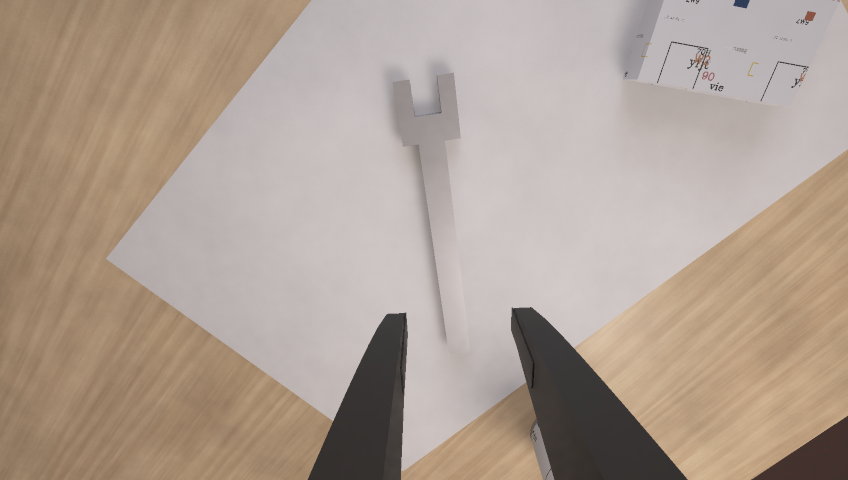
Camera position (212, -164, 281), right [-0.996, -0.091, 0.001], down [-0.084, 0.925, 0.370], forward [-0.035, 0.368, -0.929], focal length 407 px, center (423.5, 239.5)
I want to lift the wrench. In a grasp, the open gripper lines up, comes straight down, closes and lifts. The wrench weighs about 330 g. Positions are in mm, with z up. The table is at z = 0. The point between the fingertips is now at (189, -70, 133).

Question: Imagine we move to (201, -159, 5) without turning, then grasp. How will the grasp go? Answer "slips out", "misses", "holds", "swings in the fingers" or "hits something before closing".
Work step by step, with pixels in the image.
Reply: Open fingertips: (406, 89) and (476, 85)
Their height above the table: 5 mm
Way in: a finger hits the wrench at (405, 80).
Answer: hits something before closing

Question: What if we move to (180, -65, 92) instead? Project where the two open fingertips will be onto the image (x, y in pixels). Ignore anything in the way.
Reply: (426, 288) and (510, 284)

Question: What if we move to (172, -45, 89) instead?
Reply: (437, 318) and (518, 314)
